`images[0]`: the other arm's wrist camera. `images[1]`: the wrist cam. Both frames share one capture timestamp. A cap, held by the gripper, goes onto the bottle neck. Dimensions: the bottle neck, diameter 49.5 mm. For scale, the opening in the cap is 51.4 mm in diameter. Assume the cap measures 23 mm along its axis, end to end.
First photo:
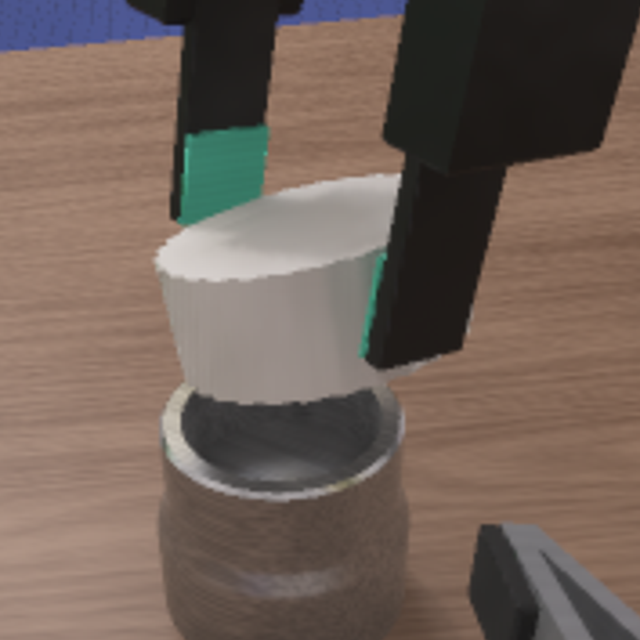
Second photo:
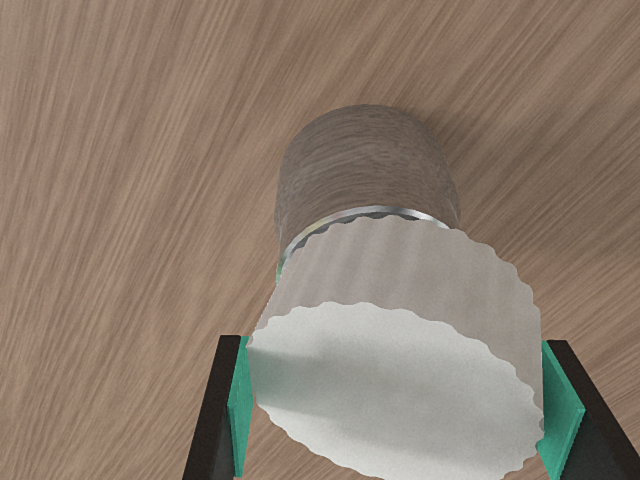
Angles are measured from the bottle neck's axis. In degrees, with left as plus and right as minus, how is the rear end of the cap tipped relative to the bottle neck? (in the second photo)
+16°

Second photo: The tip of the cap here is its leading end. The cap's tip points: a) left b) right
b

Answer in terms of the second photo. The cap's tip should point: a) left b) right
a

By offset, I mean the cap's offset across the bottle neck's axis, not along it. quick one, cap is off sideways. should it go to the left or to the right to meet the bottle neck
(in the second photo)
to the left

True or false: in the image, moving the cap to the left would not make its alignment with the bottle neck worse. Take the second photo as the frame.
True

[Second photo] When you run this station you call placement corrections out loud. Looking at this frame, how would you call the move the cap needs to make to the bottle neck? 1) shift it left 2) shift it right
1

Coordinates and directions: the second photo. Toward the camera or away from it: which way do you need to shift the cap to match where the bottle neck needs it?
Away

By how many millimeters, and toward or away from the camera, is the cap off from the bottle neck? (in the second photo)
6.6 mm toward the camera.
